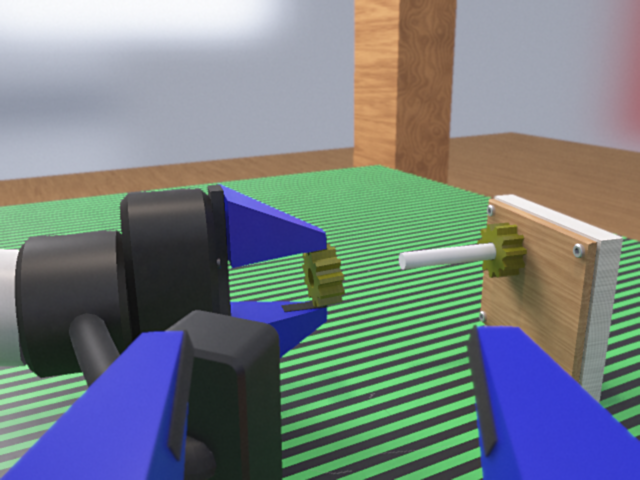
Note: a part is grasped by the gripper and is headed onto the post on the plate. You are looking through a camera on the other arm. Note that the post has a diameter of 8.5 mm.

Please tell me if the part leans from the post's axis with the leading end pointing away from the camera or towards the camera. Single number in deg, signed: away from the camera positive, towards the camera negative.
0.6
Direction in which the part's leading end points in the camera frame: [0.95, -0.16, 0.28]

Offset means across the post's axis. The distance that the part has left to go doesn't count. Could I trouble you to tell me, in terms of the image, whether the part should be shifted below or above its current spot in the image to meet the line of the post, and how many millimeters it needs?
Above, 2.3 mm

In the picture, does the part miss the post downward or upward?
It misses downward in the picture.
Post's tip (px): (402, 261)
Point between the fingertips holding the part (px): (325, 275)
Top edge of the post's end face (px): (401, 253)
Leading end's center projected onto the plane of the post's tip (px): (407, 265)
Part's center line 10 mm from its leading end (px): (315, 276)

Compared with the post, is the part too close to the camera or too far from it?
Too close

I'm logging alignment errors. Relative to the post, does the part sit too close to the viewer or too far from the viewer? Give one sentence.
It sits too close to the viewer.
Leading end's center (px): (334, 273)
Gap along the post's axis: 38.6 mm
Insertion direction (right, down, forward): [0.96, -0.09, 0.26]

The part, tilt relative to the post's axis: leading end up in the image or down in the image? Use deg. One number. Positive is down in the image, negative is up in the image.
-4.2

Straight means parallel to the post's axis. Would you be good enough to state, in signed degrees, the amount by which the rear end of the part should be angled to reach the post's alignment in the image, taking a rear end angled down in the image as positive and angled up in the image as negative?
-4.2°
